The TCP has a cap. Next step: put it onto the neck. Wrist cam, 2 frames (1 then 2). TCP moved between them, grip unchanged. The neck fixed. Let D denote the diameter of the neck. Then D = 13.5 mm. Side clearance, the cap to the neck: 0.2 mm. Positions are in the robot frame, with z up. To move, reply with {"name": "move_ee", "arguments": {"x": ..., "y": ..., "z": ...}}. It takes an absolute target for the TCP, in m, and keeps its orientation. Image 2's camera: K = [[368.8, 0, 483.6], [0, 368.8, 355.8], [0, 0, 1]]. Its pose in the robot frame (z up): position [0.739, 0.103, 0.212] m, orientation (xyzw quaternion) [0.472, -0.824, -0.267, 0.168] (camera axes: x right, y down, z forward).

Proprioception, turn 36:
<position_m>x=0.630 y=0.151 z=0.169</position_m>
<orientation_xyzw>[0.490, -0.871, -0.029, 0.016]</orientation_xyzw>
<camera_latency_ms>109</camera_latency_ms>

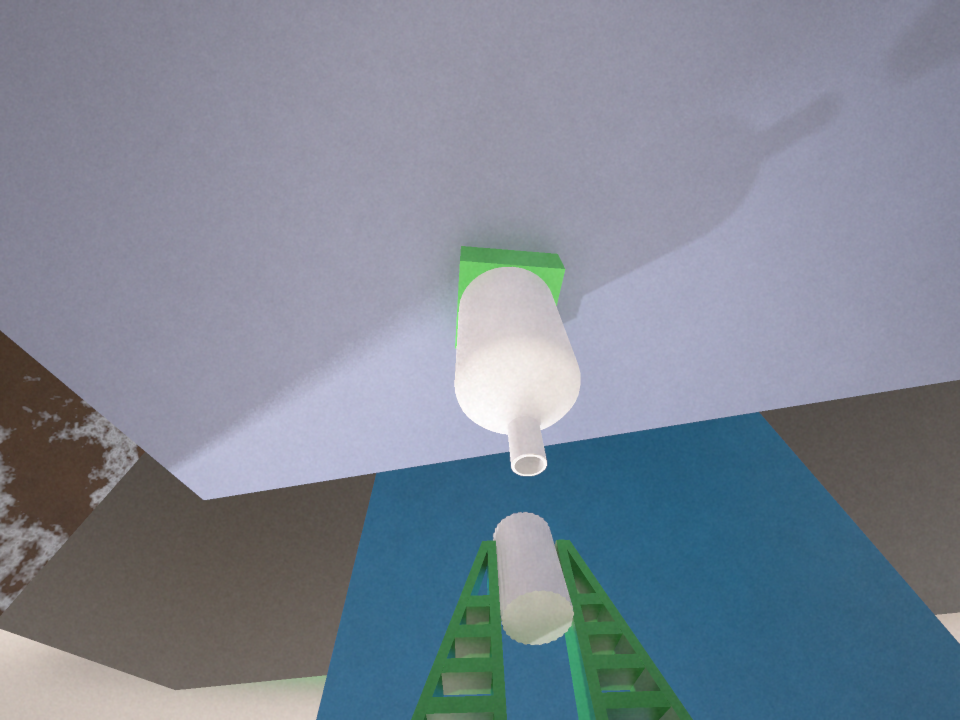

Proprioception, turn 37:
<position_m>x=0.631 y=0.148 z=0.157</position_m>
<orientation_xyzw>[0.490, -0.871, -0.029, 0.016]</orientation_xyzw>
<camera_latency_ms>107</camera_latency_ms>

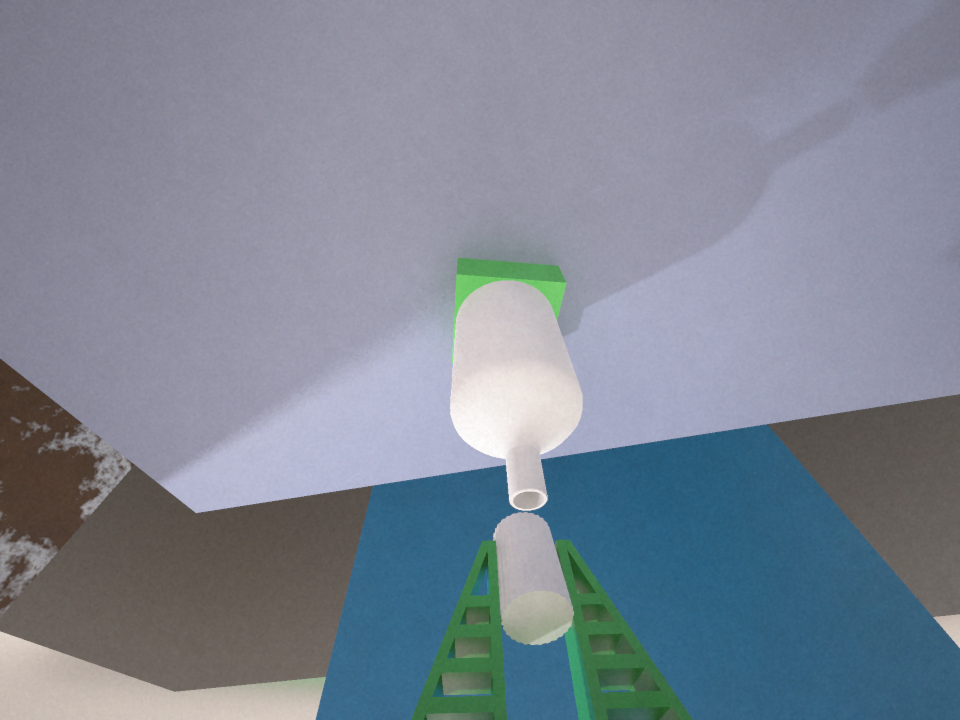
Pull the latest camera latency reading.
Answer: 107 ms
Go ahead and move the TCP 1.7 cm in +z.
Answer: {"name": "move_ee", "arguments": {"x": 0.631, "y": 0.148, "z": 0.174}}
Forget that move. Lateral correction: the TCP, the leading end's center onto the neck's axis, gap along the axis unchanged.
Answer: {"name": "move_ee", "arguments": {"x": 0.629, "y": 0.145, "z": 0.157}}
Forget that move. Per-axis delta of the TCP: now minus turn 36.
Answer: x=0.001 y=-0.003 z=-0.012
